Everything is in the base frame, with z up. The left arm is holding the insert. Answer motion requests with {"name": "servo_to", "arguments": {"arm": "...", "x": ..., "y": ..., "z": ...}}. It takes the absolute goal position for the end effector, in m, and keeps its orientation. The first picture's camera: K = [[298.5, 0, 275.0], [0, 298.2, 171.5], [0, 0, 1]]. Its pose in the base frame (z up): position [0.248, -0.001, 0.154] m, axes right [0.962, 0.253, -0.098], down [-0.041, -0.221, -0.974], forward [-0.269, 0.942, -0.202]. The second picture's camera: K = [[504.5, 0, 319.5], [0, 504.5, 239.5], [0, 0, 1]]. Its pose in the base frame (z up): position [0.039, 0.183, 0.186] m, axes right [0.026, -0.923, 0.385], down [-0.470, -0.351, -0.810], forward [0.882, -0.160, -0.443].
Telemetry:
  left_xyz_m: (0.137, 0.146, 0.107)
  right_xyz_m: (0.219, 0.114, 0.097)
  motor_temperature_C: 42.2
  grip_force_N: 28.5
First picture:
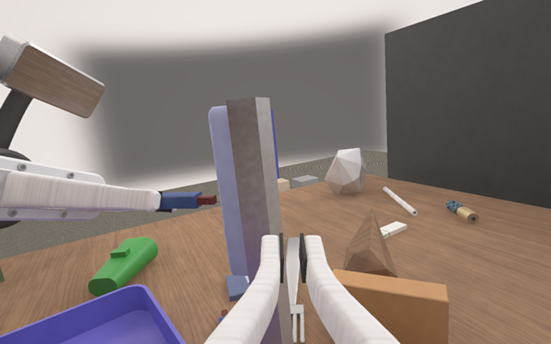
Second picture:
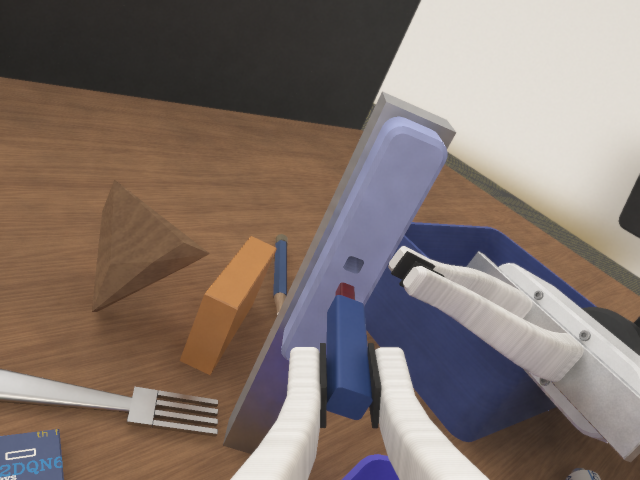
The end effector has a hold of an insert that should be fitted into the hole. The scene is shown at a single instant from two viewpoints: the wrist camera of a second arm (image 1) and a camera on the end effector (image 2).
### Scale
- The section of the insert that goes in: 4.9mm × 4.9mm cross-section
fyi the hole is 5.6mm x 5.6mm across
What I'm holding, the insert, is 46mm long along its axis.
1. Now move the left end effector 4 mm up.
{"name": "servo_to", "arguments": {"arm": "left", "x": 0.137, "y": 0.146, "z": 0.111}}
